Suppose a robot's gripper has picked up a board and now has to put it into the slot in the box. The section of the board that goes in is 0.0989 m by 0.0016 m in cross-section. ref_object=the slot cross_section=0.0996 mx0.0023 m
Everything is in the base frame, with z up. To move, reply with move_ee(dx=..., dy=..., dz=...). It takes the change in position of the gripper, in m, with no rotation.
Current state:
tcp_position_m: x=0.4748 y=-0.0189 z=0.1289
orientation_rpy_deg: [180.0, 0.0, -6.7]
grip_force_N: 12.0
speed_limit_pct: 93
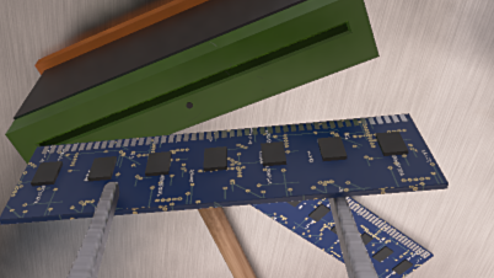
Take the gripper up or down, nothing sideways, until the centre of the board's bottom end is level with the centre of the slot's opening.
move_ee(dx=0.0000, dy=0.0000, dz=-0.0200)
